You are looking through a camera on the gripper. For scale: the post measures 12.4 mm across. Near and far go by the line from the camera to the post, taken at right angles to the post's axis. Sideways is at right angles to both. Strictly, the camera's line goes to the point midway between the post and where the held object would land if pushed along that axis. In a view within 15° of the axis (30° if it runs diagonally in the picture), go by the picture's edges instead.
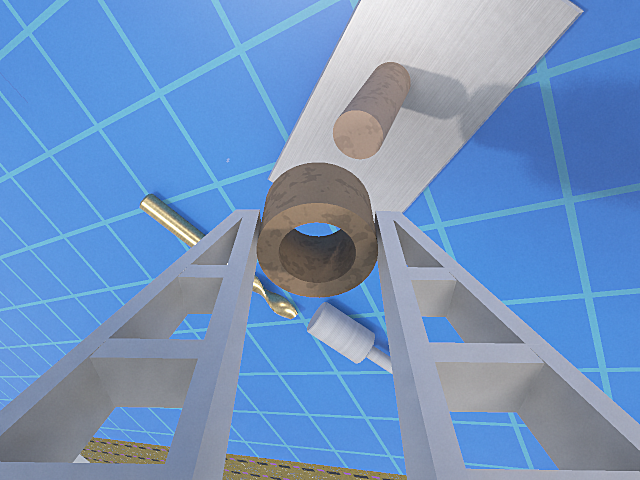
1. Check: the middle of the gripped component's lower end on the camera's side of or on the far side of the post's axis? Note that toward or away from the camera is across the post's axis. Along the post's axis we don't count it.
far side
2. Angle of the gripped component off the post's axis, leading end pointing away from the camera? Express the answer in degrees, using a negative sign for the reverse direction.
10
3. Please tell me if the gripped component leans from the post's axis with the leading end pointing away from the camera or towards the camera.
away
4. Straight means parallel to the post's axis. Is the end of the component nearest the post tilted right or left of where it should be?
left
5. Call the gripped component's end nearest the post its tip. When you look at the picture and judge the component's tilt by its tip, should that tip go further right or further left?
The tip should go further right.
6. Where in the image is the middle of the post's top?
x=357, y=135
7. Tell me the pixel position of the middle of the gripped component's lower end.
x=317, y=209
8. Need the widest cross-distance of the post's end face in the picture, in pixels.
52 px
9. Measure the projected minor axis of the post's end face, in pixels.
47 px
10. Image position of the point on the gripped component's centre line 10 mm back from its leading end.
x=317, y=241
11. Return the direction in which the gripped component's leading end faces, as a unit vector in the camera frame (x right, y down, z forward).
[0.01, -0.61, 0.79]
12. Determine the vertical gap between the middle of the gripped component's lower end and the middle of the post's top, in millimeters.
29 mm
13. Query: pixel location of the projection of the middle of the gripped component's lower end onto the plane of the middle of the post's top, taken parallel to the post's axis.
x=357, y=144
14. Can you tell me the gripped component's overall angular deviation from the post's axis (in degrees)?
19°
